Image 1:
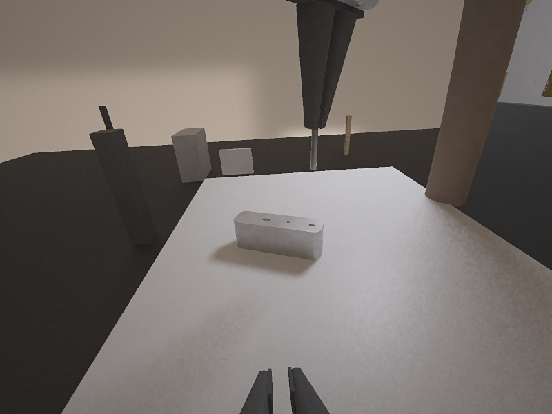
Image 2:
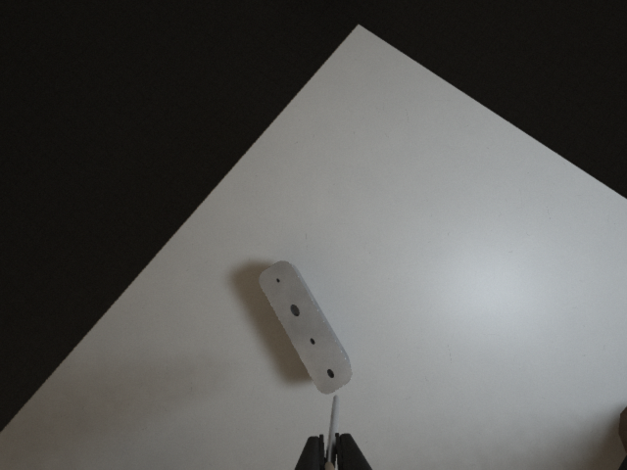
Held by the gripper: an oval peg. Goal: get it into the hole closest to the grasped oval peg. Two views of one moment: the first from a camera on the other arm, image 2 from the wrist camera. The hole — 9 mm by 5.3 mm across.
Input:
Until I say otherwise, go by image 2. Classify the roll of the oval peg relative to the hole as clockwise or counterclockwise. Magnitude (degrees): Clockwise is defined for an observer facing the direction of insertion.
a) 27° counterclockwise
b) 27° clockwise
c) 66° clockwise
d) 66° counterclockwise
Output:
b

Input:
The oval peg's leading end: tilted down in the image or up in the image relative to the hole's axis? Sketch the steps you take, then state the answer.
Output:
Leading end at (336, 401)
50 mm back along its center line: (332, 445)
If it were straight, that would be at (337, 437)
The difference has a component of 8.1 px down in the image
At about 2.11 px/mm, that's 8.1 / 2.11 = 3.8 mm
Its tail end leans asin(3.8 / 50) = 4° that way, so its leading end points up in the image
Answer: up

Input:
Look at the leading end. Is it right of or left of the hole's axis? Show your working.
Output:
Leading end at (336, 401), hole at (330, 373)
Gap along the axis ≈ 79.3 mm
Pushed straight in, it lands at (335, 370)
Its miss has a component of 4.8 px right
Scale that way ≈ 1.06 px/mm
Offset = 4.8 / 1.06 = 4.5 mm
Answer: right

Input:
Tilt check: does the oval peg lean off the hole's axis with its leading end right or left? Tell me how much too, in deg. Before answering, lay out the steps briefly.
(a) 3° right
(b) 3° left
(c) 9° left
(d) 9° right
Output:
Leading end at (336, 401)
50 mm back along its center line: (332, 445)
If it were straight, that would be at (337, 437)
The difference has a component of 5.5 px left
At about 1.92 px/mm, that's 5.5 / 1.92 = 2.9 mm
Its tail end leans asin(2.9 / 50) = 3° that way, so its leading end points right
Answer: a
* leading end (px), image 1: (313, 169)
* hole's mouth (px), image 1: (311, 225)
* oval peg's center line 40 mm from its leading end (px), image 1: (314, 138)
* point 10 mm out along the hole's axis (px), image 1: (311, 218)
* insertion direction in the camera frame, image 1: [0.05, 0.89, 0.45]
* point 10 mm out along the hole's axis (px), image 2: (330, 376)
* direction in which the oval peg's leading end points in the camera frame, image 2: [0.08, 0.09, 0.99]
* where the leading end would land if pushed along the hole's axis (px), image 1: (312, 223)
